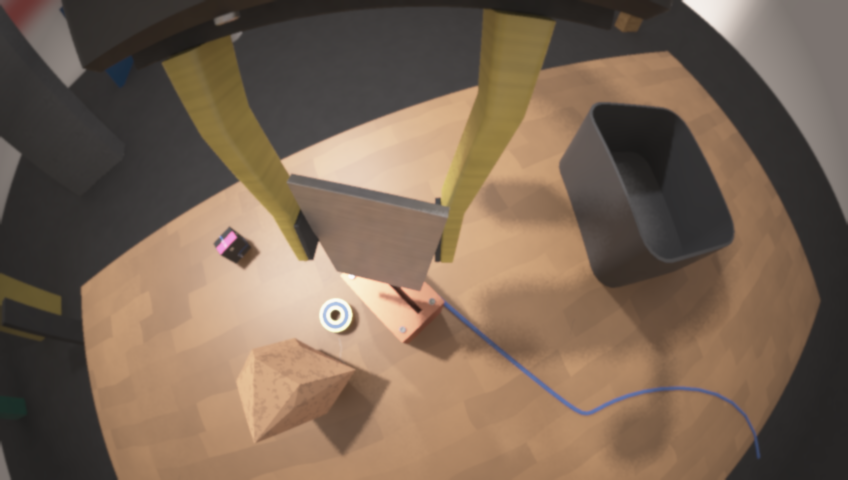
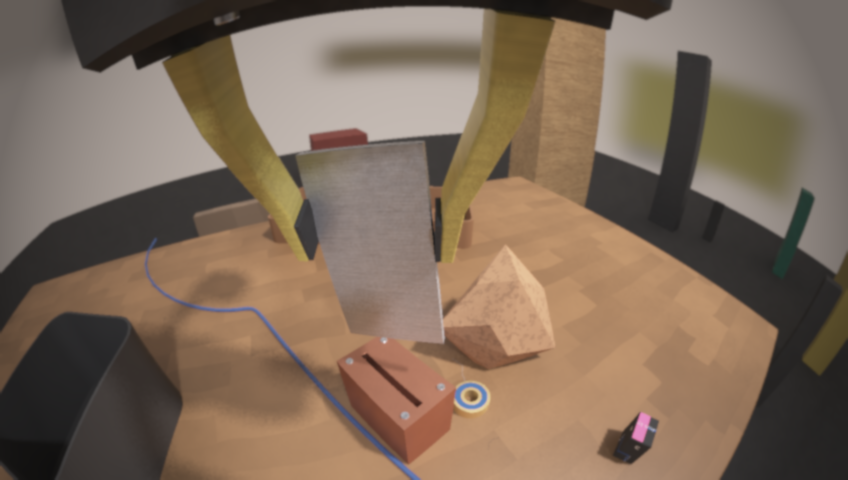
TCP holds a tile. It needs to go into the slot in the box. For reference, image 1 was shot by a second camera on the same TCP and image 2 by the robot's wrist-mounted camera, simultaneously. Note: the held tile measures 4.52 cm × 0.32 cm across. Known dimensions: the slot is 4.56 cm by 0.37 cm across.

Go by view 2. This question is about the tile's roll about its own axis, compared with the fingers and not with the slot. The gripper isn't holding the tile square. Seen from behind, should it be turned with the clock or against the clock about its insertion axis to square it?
It should be turned against the clock.

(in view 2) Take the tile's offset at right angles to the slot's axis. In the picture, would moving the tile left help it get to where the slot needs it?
Yes

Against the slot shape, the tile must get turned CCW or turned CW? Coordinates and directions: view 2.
CW

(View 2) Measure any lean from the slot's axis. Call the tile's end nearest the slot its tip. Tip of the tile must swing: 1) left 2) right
1

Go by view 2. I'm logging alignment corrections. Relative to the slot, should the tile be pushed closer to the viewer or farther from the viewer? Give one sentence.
It should be pushed closer to the viewer.
